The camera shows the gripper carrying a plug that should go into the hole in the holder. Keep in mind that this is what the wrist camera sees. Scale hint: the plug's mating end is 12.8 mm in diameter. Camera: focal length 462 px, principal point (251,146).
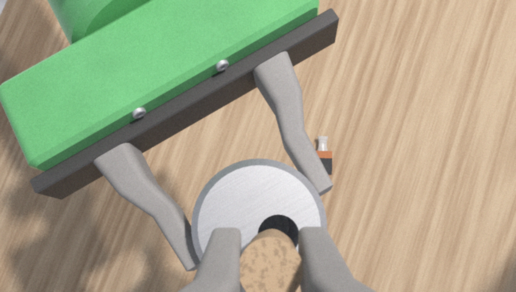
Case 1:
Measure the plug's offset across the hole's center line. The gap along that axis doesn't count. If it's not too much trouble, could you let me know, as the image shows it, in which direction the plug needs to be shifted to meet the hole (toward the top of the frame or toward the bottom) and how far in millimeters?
Toward the top of the frame, 2.0 mm
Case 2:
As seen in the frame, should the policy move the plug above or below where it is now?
Above
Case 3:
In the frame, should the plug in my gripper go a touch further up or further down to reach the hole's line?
up
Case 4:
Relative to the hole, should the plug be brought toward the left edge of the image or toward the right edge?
It should be brought toward the right edge.
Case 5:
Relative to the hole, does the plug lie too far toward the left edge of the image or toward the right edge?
It lies too far toward the left edge.
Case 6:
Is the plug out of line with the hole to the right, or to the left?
left
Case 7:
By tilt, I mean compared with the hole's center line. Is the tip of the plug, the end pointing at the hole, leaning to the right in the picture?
Yes
